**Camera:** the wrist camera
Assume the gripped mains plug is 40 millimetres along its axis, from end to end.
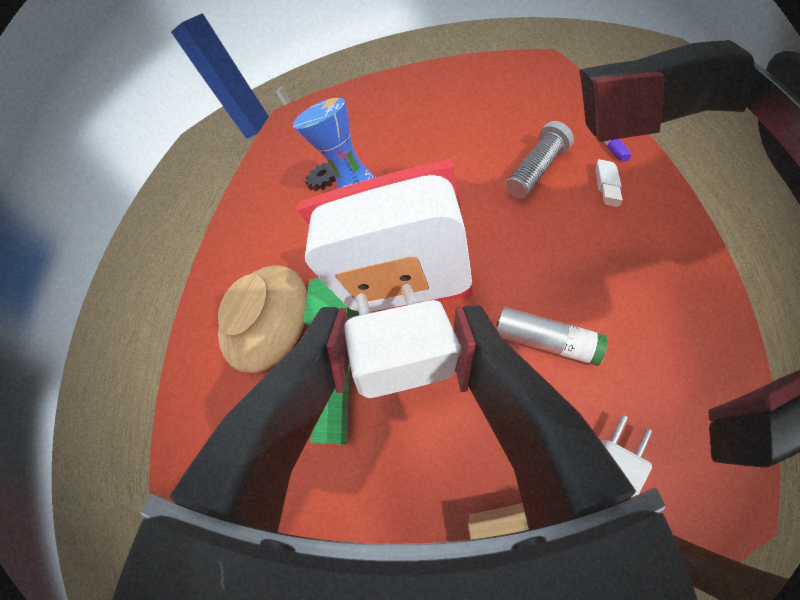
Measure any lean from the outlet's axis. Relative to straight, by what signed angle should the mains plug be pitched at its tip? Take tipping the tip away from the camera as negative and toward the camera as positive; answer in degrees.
+14.0°
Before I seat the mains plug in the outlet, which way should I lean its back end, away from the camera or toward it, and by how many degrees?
Away from the camera, by 14.0 degrees.
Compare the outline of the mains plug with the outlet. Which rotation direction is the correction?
Counterclockwise
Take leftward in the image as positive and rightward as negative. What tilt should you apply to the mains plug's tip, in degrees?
-10.1°
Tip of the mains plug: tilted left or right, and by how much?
Left by 10.1°
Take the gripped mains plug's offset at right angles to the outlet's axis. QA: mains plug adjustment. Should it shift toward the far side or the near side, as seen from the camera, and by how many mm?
Far side, 2.9 mm
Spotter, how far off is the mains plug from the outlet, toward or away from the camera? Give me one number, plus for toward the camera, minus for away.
+2.9 mm
